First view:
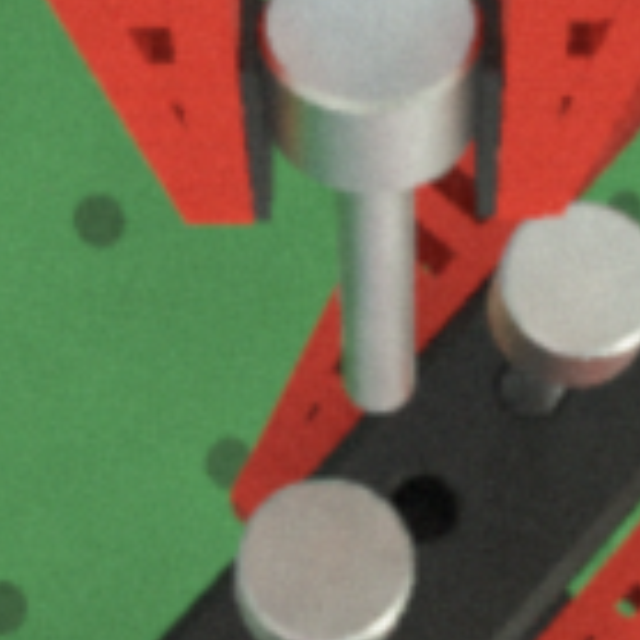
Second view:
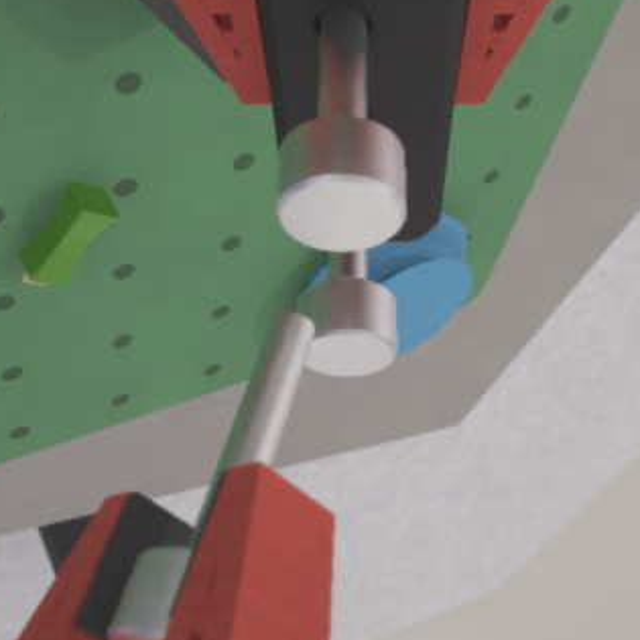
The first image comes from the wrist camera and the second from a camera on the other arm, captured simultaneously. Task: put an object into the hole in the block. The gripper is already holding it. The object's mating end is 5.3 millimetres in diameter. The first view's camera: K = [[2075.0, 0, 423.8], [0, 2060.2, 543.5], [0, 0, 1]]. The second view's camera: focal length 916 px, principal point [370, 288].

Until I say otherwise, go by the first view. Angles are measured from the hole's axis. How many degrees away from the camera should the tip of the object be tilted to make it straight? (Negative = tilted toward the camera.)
13°

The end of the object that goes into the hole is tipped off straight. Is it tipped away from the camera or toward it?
toward

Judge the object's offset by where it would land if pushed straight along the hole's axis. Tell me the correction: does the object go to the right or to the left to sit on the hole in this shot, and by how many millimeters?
To the right, 6.6 millimeters

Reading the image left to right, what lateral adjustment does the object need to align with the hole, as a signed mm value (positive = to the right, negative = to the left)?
+6.6 mm

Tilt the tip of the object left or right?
Left
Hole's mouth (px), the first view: [423, 505]
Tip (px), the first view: [378, 381]
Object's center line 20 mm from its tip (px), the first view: [375, 221]
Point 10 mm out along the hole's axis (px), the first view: [435, 475]
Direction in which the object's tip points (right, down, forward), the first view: [-0.01, 0.48, 0.88]
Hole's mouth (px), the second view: [345, 118]
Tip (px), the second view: [293, 325]
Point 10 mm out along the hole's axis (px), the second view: [345, 178]
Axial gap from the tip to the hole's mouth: 29.6 mm
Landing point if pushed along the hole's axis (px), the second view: [301, 132]
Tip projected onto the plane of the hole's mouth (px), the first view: [353, 484]
